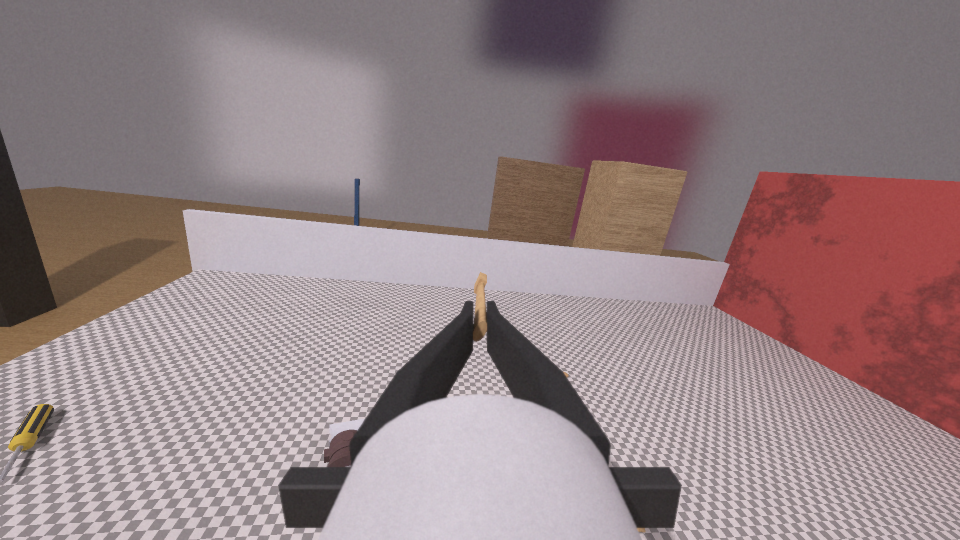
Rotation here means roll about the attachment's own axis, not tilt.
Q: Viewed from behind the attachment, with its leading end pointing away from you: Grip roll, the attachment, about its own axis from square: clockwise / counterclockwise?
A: Clockwise
